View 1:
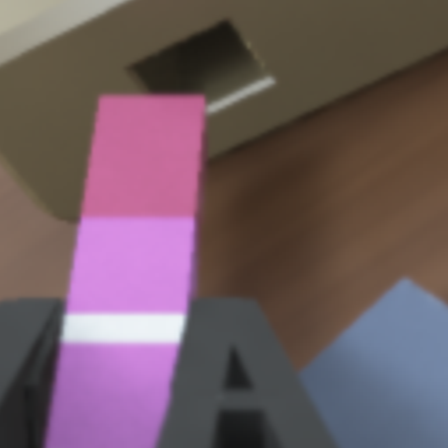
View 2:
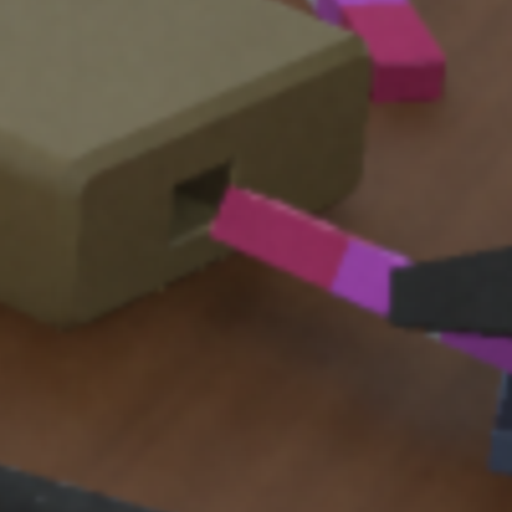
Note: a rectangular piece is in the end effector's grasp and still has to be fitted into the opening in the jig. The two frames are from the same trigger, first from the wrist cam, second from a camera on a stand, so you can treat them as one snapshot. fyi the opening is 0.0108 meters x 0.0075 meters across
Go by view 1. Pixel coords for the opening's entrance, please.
[200, 75]
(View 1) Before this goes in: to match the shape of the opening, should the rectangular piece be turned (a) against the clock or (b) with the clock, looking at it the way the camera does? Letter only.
a
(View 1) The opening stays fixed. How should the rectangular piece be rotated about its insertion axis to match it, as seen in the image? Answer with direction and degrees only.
counterclockwise 29.6 degrees
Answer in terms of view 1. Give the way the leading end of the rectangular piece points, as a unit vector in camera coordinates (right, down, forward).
[0.00, -0.68, 0.74]
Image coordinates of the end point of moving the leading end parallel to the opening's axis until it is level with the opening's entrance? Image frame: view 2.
[187, 193]
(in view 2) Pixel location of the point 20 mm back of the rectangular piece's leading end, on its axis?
[371, 276]
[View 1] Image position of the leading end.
[155, 119]
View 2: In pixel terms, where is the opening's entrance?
[203, 202]
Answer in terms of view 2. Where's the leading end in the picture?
[238, 216]
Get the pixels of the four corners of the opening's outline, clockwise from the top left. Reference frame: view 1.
[130, 70], [227, 22], [269, 80], [173, 125]
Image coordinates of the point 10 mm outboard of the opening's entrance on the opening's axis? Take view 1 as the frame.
[194, 136]
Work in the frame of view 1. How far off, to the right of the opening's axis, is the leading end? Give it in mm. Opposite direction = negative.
-3.7
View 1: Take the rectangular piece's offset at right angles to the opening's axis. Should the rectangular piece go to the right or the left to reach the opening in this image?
The right
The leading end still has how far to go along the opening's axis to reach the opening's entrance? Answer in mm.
7.9 mm
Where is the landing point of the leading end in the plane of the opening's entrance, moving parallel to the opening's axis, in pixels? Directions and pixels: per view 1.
[160, 71]
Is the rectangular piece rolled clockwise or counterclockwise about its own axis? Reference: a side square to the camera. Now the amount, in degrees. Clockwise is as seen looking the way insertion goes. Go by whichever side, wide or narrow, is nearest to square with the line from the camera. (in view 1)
counterclockwise, 9.1 degrees
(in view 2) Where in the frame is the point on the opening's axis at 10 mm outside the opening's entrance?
[267, 231]
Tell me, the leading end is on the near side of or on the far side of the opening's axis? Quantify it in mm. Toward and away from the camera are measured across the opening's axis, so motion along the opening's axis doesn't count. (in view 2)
near side, 3.7 mm
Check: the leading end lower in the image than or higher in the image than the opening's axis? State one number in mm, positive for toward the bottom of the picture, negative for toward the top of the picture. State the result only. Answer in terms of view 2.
-0.2
